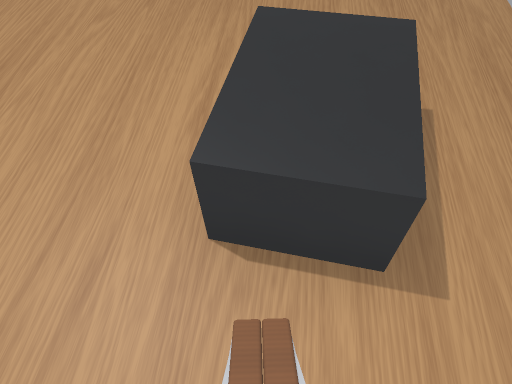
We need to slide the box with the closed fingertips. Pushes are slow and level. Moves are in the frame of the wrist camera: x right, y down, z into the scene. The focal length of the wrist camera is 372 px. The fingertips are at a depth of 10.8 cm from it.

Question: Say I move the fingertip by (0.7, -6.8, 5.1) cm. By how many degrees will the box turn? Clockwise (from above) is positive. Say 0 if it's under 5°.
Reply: 6
